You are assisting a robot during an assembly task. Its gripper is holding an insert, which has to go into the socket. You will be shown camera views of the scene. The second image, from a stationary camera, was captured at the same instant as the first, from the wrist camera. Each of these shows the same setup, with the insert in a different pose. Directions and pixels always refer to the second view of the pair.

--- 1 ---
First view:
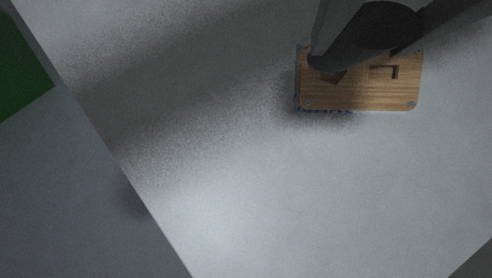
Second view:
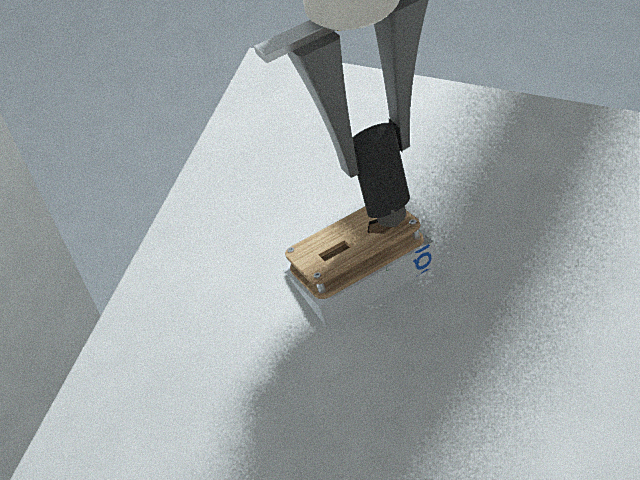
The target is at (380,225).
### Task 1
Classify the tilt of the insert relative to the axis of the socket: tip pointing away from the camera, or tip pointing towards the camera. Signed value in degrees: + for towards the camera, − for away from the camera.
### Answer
-1

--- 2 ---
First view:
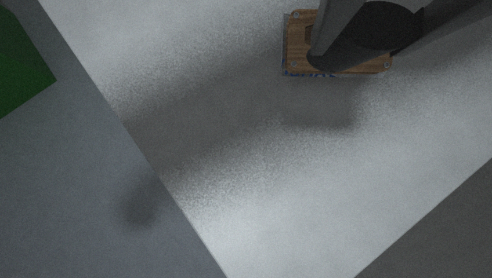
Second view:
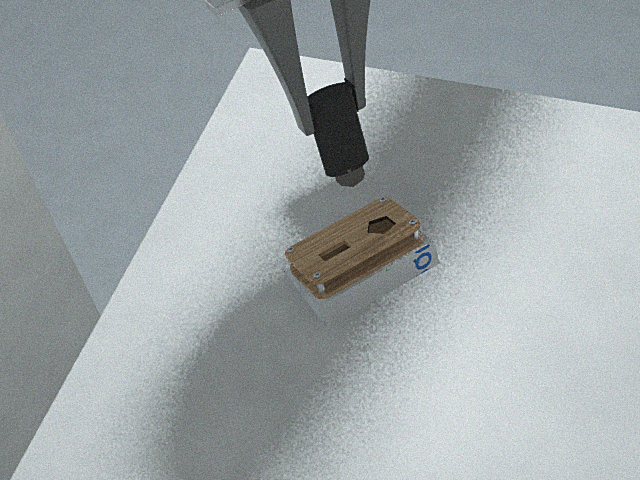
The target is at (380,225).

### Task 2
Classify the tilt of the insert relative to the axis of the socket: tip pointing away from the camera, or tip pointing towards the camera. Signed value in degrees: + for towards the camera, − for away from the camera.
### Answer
0

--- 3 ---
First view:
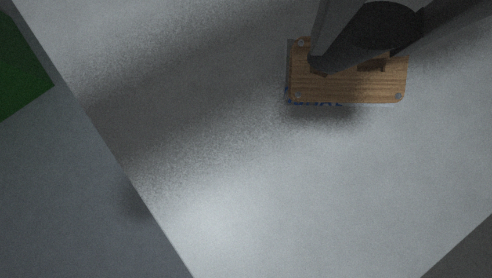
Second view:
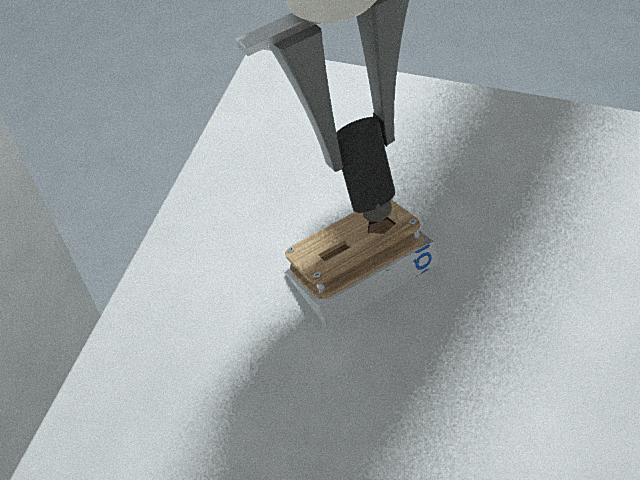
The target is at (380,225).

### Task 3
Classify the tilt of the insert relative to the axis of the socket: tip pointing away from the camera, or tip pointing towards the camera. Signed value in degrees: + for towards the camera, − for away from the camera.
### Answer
0

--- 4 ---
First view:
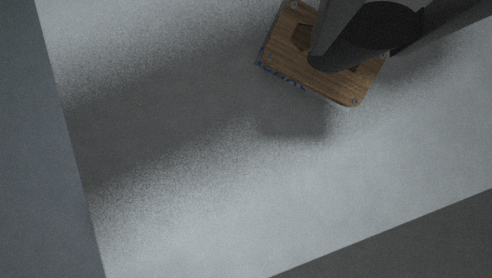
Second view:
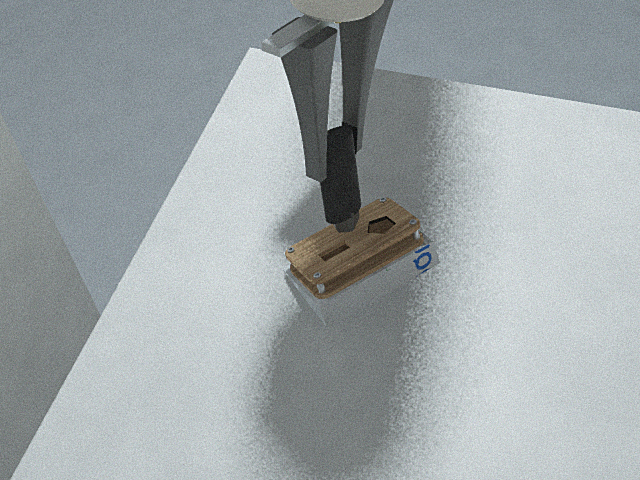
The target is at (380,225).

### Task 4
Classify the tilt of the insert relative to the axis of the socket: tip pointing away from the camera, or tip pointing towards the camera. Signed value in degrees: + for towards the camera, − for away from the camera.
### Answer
1
